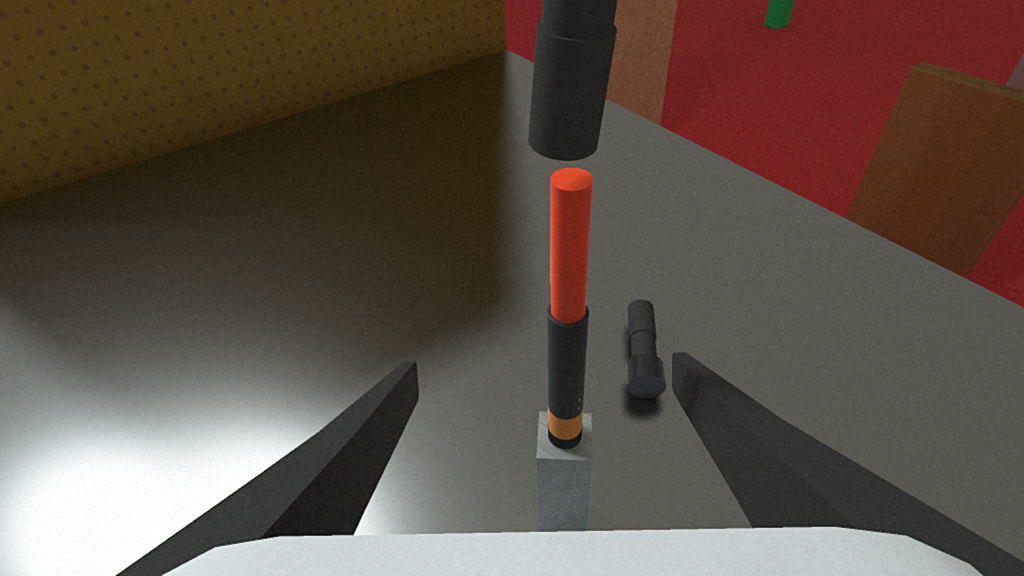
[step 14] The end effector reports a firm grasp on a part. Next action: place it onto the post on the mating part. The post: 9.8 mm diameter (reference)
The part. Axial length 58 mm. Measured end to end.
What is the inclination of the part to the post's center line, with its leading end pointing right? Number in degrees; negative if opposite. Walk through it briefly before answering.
Leading end at [562, 143]
20 mm back along its center line: [574, 50]
If it were straight, that would be at [563, 50]
The difference has a component of 10.1 px right
At about 5.18 px/mm, that's 10.1 / 5.18 = 1.9 mm
Its top leans asin(1.9 / 20) = 5° that way, so its leading end points left
Final answer: -5

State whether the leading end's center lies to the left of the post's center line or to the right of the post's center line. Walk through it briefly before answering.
Leading end at [562, 143], post at [571, 178]
Gap along the axis ≈ 9.5 mm
Pushed straight on, it lands at [562, 180]
Its miss has a component of 9.4 px left
Scale that way ≈ 4.36 px/mm
Offset = 9.4 / 4.36 = 2.2 mm
Final answer: Left
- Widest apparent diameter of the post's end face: 42 px
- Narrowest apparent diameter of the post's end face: 23 px
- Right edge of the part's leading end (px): [597, 146]
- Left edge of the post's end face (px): [550, 178]
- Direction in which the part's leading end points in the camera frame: [-0.05, 0.73, 0.69]
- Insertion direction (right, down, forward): [0.05, 0.73, 0.68]
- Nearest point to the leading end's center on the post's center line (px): [572, 141]
